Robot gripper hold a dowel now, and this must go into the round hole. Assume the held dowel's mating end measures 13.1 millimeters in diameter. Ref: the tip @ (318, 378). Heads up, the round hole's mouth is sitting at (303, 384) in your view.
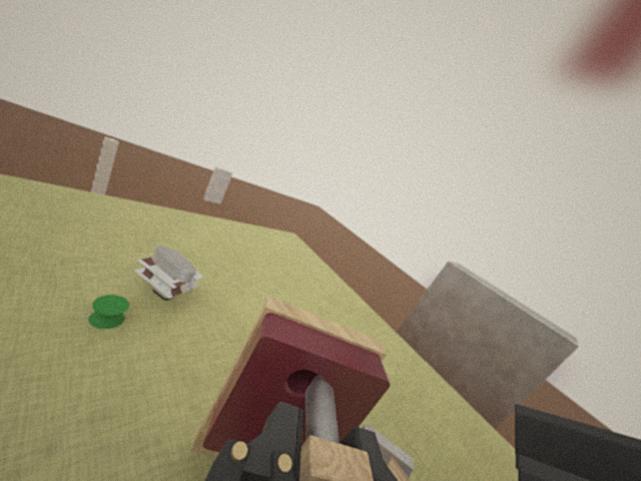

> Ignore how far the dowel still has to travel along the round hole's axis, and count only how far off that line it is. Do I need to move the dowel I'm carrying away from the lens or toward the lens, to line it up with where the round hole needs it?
I need to move it away from the lens.

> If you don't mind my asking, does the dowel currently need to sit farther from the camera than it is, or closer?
farther

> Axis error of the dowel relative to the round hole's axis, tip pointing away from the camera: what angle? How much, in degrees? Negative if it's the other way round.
0

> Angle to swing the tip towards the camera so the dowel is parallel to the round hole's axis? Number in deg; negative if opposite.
0

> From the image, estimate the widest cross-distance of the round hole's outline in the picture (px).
33

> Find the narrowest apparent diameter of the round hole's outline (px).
24

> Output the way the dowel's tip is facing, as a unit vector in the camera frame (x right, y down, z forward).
[-0.06, -0.34, 0.94]

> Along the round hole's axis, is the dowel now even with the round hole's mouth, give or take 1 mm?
yes

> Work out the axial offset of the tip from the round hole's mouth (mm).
0.2

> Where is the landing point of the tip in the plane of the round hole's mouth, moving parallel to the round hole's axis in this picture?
(318, 378)

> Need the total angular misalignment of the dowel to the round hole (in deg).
0
